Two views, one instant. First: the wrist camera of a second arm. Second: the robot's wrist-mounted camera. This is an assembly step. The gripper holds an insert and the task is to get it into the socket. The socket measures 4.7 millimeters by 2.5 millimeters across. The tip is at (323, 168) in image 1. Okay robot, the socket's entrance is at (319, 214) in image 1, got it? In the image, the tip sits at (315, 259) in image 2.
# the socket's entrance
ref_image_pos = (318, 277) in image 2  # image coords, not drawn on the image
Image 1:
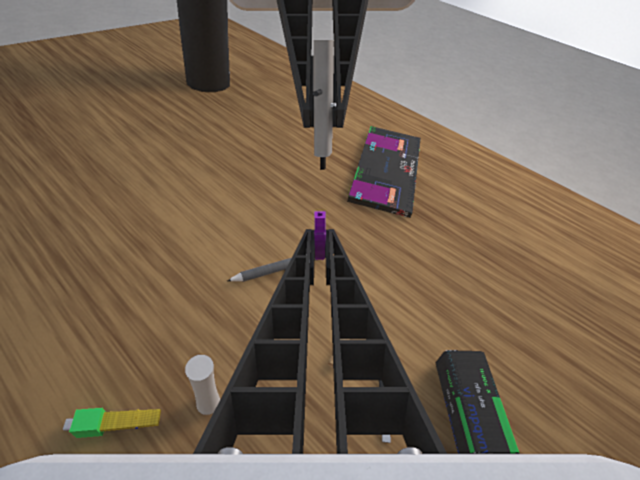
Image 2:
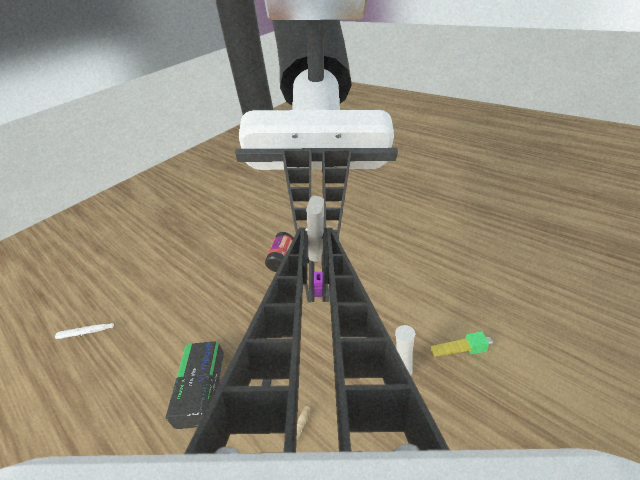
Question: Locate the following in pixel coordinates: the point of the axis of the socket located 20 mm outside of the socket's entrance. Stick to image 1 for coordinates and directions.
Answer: (319, 174)

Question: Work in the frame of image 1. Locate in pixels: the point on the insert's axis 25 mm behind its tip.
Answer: (323, 111)

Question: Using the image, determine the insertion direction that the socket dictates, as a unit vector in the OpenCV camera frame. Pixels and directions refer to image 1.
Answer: [0.00, 0.88, 0.47]

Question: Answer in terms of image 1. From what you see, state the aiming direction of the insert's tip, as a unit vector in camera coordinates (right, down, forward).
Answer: [0.00, 0.88, 0.47]

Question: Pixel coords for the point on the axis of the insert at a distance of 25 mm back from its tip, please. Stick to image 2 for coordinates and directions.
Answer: (315, 235)

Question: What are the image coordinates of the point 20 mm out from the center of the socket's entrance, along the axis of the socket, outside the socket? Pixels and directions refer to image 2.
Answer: (318, 261)

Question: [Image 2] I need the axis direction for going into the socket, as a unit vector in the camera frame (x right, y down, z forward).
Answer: [-0.01, 0.53, 0.85]

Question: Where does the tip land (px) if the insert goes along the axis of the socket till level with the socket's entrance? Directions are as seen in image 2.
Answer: (316, 277)

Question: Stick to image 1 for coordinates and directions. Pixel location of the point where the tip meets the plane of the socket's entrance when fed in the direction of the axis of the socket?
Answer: (322, 214)

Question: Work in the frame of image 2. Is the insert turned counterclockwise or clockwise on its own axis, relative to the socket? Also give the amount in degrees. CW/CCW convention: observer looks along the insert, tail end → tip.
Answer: Unclear from this view: somewhere between 31° clockwise and 8° counterclockwise. A closer look or another angle would help.
